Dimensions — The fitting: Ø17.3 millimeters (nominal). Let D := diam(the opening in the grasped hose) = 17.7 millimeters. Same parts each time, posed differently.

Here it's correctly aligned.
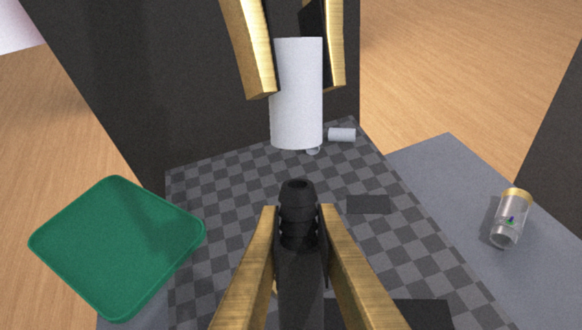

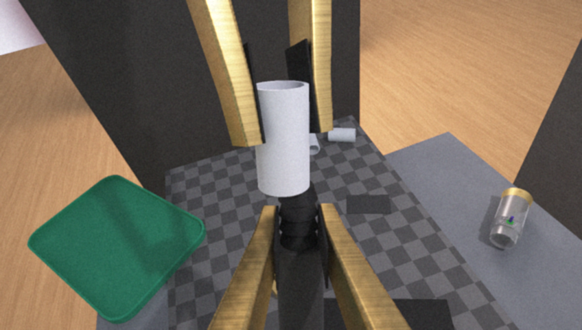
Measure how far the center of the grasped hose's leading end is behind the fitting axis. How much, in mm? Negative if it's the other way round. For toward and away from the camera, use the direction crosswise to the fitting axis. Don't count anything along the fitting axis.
-6.5
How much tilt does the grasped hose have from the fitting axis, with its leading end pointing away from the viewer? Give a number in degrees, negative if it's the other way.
4
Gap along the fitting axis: 2.5 mm

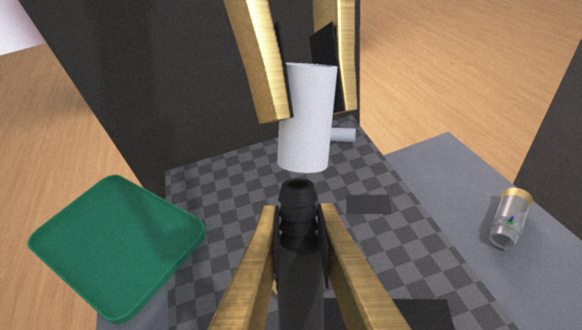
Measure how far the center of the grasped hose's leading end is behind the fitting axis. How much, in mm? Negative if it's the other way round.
0.0
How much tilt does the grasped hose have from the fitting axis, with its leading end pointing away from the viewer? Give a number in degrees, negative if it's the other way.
0
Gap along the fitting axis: 8.8 mm

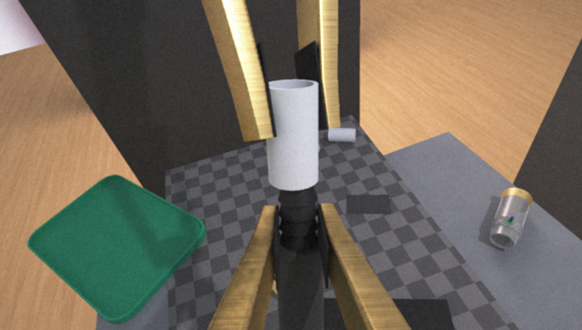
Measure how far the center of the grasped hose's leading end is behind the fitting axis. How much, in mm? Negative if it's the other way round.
0.2
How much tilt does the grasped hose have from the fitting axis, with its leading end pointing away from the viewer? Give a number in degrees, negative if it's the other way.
5
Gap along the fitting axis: 2.1 mm

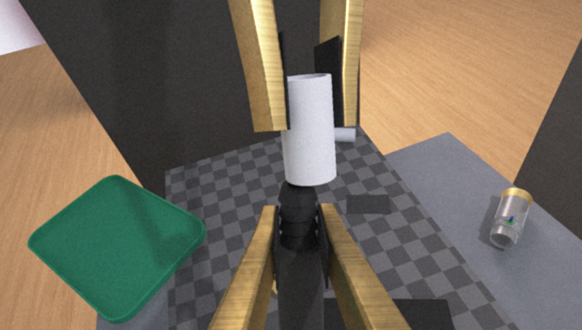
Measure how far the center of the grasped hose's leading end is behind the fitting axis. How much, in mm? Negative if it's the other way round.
-2.8
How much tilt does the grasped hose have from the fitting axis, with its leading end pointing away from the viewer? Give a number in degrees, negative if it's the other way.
0
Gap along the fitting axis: 4.6 mm

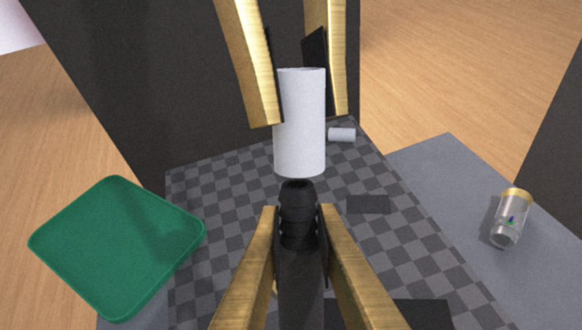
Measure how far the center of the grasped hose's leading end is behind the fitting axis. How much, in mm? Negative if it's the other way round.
-1.5
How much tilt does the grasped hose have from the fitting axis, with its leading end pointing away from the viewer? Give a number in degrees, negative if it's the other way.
0
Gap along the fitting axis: 7.2 mm

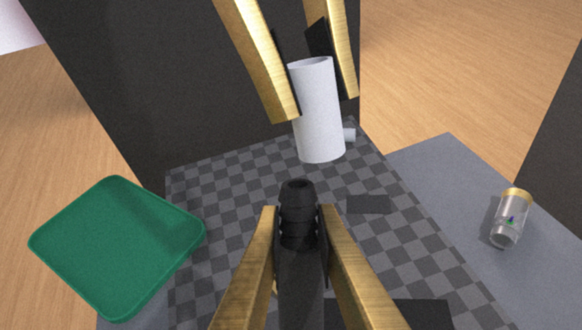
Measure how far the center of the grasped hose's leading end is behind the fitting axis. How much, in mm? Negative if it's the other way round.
11.2
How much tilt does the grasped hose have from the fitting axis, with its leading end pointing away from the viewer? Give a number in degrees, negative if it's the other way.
5
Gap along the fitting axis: 10.0 mm

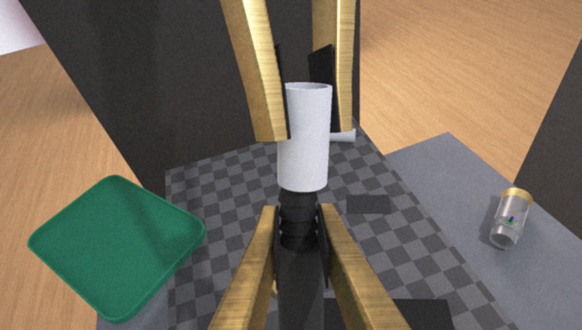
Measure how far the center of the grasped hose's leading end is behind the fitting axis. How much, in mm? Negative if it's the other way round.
-0.5
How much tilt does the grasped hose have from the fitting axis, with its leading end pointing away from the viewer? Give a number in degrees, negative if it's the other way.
2
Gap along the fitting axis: 1.2 mm
